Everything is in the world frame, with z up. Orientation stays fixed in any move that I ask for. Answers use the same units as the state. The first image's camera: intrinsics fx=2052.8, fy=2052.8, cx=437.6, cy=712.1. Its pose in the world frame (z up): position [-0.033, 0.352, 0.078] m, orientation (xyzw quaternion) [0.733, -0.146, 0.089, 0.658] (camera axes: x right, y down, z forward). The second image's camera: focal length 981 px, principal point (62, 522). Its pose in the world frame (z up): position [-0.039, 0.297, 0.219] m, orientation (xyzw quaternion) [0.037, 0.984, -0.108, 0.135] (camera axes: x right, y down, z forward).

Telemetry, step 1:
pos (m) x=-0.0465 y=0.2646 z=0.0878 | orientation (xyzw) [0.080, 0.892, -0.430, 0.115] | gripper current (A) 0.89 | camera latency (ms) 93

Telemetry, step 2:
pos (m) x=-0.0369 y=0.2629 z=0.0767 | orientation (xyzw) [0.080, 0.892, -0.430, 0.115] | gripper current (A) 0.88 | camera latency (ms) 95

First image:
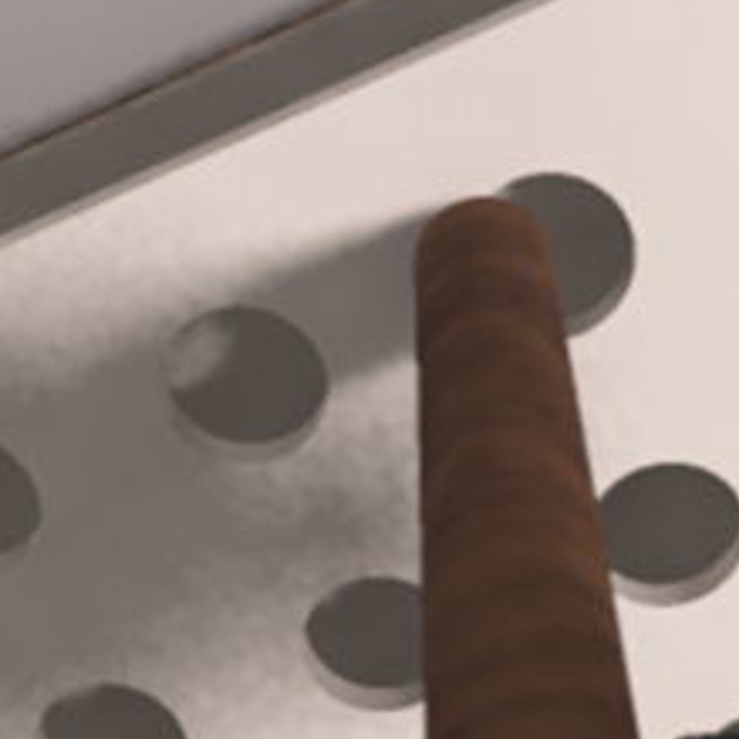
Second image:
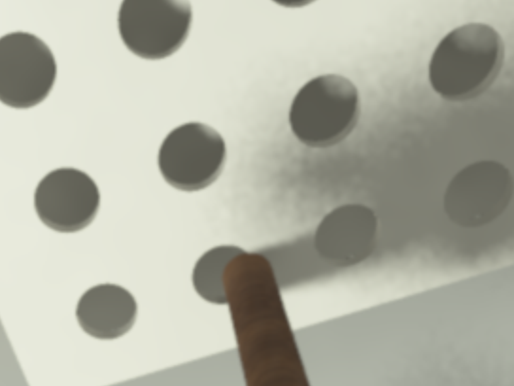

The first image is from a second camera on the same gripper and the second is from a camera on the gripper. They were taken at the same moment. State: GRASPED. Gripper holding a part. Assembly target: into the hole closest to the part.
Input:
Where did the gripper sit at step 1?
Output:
x=-0.0465 y=0.2646 z=0.0878
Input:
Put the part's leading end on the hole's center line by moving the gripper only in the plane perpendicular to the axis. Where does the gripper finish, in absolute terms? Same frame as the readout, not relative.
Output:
x=-0.0323 y=0.2626 z=0.0780
